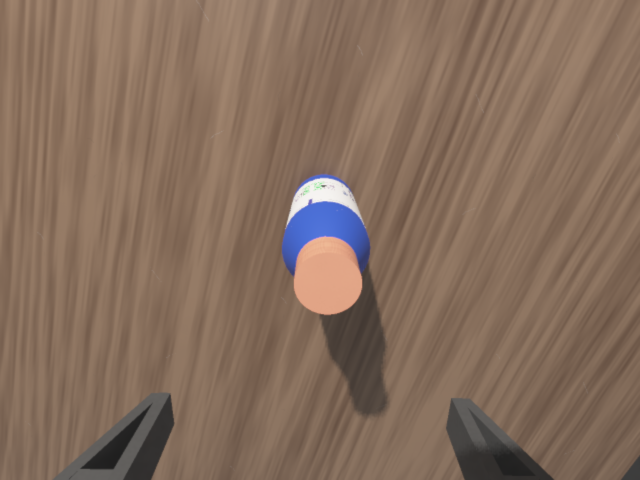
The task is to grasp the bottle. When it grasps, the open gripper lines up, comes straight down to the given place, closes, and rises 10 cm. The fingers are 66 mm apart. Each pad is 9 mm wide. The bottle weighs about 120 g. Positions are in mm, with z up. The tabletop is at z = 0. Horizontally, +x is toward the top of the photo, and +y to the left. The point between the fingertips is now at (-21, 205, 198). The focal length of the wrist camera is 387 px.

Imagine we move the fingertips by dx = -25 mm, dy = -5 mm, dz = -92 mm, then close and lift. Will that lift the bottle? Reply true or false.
false

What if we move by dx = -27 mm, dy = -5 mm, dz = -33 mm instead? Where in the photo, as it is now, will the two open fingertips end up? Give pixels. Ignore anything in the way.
(231, 399) and (424, 402)

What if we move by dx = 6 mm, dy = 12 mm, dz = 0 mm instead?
(119, 388) and (402, 393)

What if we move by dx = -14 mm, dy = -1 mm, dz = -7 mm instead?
(191, 430) and (437, 434)

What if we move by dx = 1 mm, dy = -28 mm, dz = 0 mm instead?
(289, 405) and (565, 410)
